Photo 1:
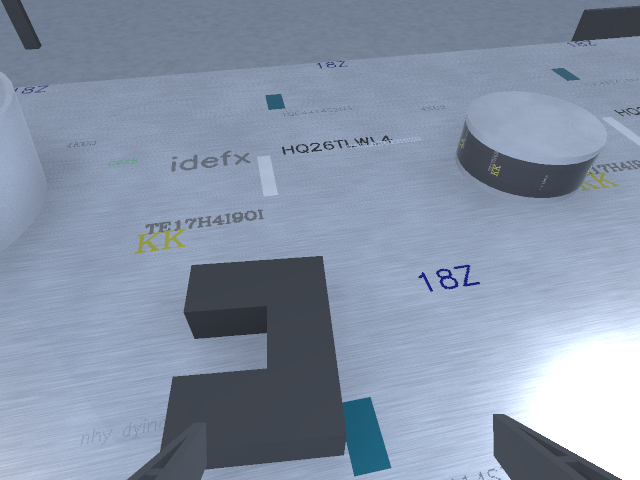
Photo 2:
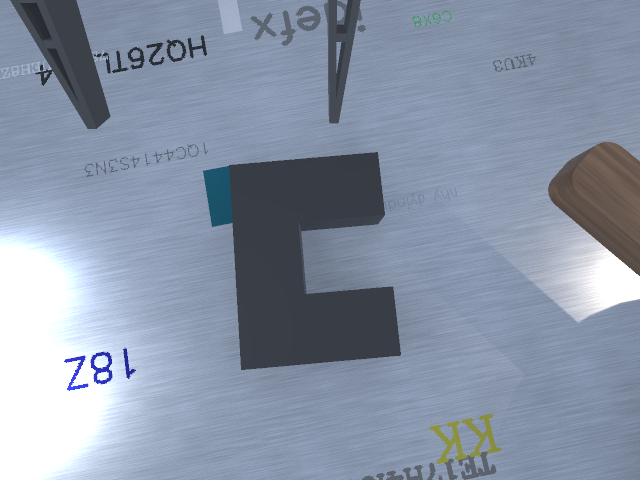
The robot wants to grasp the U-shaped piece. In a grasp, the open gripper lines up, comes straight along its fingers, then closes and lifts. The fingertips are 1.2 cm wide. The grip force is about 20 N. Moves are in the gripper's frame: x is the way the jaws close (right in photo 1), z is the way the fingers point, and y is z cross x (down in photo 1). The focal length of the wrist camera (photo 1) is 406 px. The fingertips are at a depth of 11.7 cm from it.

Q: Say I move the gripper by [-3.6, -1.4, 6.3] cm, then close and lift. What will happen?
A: It's held firmly, and lifts cleanly.

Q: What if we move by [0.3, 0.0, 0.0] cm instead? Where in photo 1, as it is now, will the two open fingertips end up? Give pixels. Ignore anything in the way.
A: [218, 443] and [505, 434]

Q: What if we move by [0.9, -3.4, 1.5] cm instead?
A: [245, 312] and [498, 306]

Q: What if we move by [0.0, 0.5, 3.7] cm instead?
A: [232, 407] and [450, 401]
